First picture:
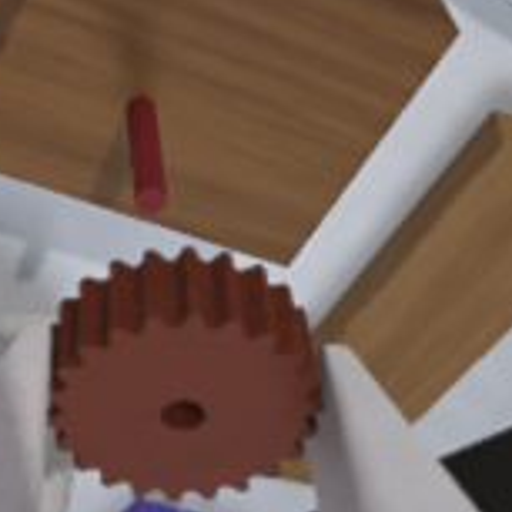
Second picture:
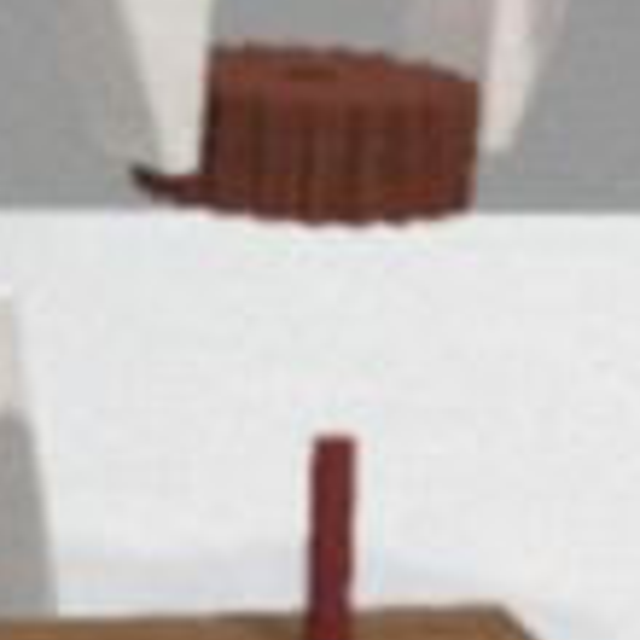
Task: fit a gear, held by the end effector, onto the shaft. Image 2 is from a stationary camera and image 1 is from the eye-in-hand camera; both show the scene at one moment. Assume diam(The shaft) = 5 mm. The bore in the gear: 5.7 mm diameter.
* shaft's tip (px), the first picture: (151, 201)
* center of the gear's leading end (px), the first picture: (178, 344)
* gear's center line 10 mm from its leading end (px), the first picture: (182, 400)
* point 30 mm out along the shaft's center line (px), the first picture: (168, 345)
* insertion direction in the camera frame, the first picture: [0.00, -0.61, 0.79]
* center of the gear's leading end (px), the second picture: (301, 193)
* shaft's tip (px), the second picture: (334, 439)
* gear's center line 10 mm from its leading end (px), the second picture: (308, 98)
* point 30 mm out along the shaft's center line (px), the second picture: (345, 157)
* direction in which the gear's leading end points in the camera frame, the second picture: [-0.06, 0.98, 0.20]
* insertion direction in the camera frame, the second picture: [-0.02, 0.97, 0.22]
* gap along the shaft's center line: 25.5 mm
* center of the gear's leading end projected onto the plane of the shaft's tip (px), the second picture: (292, 432)
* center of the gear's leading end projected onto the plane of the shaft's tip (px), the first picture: (163, 224)
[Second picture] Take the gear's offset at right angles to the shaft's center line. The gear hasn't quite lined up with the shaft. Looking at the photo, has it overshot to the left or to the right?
It has overshot to the left.
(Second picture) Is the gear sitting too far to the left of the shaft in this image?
Yes
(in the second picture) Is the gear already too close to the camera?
No
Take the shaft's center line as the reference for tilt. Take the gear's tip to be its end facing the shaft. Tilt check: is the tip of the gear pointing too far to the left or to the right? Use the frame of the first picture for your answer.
right
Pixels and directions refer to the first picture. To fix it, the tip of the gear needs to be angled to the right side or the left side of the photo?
It needs to be angled to the left side.
